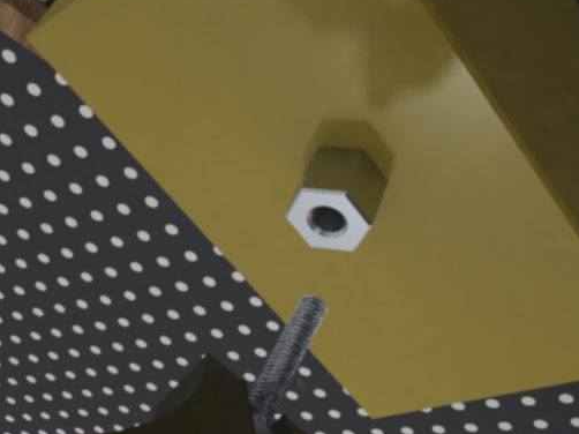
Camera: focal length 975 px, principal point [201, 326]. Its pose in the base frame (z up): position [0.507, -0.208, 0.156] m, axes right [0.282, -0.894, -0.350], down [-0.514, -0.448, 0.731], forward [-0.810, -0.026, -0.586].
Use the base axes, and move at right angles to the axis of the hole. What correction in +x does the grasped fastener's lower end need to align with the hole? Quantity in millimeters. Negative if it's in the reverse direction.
-2
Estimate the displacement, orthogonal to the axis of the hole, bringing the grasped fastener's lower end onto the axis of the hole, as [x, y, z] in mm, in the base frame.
[-1.8, 2.4, 0.0]
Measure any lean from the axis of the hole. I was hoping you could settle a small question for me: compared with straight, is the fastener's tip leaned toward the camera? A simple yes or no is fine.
Yes
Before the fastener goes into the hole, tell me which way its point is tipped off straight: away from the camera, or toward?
Toward
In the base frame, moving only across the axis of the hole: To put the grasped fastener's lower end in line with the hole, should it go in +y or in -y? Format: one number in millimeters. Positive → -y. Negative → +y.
-2
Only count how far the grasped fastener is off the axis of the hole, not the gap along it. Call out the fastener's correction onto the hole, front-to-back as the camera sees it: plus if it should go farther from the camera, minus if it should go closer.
+1 mm
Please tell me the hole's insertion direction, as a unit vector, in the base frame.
[0.00, 0.00, -1.00]
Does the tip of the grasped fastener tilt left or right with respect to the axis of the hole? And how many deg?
right, 5°
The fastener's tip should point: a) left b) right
a
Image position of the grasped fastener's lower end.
[314, 303]
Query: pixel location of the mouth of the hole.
[327, 222]
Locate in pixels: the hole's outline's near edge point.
[331, 210]
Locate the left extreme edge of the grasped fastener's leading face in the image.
[301, 297]
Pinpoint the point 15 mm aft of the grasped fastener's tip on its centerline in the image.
[270, 387]
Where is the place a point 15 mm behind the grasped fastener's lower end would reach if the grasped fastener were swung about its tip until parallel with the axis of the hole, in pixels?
[281, 388]
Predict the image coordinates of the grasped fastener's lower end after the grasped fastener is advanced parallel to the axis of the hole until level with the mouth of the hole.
[346, 221]
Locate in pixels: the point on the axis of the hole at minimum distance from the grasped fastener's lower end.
[293, 303]
